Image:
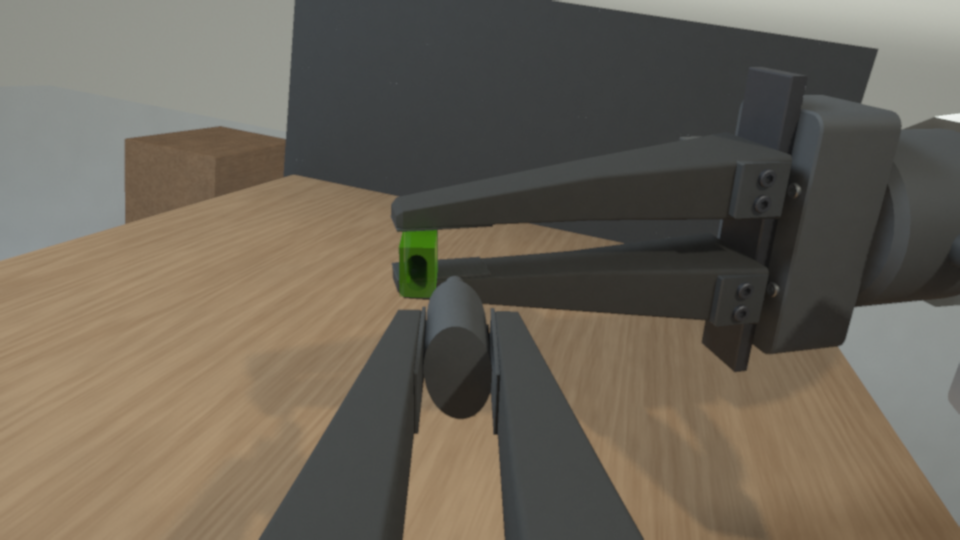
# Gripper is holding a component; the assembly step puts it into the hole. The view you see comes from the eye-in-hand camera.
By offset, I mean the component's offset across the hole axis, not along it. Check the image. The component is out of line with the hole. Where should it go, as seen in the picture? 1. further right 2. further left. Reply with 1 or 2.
2

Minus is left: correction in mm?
-10.8 mm

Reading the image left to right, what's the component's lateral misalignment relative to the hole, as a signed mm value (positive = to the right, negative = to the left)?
+10.8 mm

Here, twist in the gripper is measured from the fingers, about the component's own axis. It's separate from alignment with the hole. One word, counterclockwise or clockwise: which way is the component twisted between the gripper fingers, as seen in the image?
counterclockwise

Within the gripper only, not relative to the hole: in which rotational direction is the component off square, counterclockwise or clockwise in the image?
Counterclockwise

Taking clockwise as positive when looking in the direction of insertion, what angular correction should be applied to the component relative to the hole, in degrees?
7°

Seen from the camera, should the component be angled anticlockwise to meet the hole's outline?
No
